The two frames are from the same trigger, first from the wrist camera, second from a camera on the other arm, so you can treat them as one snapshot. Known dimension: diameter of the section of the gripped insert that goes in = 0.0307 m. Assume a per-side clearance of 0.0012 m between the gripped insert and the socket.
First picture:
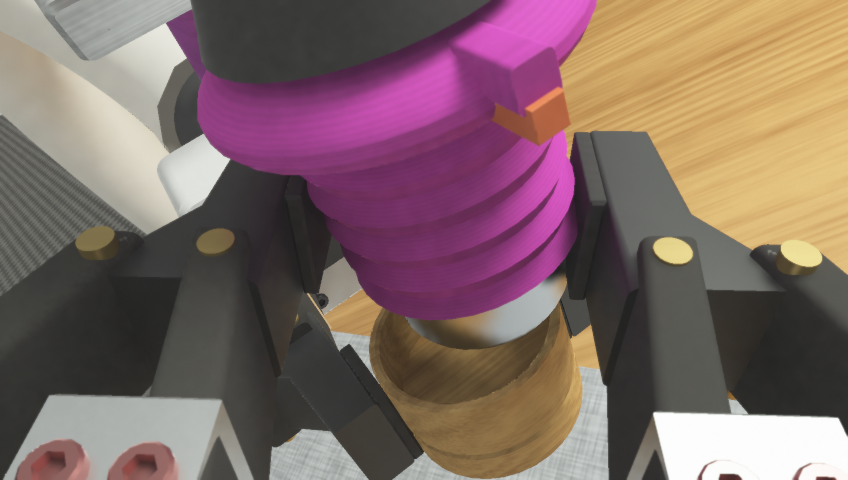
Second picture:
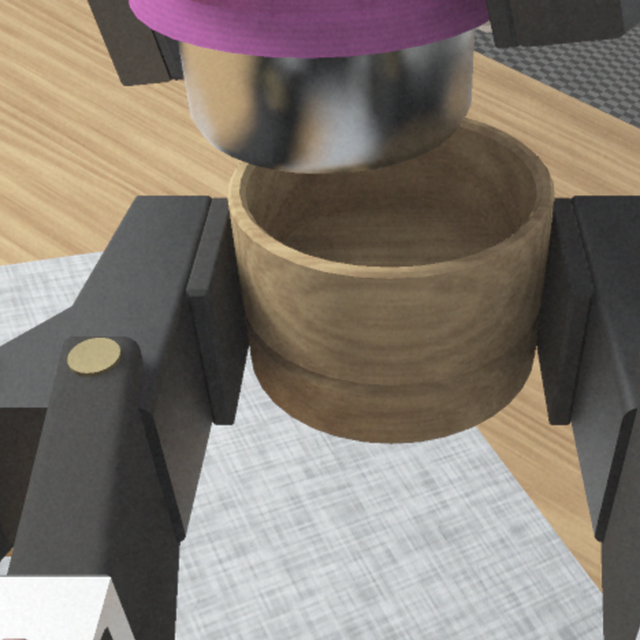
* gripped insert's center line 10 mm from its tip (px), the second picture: (326, 18)
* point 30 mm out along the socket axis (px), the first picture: (406, 204)
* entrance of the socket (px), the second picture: (391, 179)
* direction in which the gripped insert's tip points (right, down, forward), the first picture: [0.31, 0.71, 0.63]
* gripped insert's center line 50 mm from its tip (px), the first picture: (385, 27)
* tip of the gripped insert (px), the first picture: (484, 282)

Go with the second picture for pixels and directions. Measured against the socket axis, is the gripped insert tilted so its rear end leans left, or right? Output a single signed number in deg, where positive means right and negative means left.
0
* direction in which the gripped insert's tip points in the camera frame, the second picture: [0.01, 0.78, 0.63]

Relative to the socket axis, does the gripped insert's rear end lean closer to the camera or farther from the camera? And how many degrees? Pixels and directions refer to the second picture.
0°

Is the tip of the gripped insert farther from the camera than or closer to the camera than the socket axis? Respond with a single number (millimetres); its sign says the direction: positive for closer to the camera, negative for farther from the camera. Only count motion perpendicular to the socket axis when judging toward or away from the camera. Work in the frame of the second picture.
-3
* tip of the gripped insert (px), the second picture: (332, 107)
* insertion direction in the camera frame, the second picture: [0.00, 0.78, 0.63]
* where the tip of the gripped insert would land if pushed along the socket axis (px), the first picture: (495, 309)
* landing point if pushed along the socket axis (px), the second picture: (335, 169)
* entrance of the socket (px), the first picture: (460, 323)
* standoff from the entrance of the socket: 8 mm
